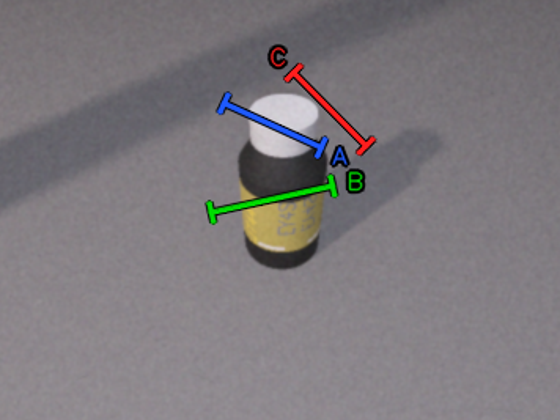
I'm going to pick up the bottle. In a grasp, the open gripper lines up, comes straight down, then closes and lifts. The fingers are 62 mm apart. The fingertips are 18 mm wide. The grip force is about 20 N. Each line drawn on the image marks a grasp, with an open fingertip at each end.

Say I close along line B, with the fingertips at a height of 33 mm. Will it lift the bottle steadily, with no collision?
Yes.
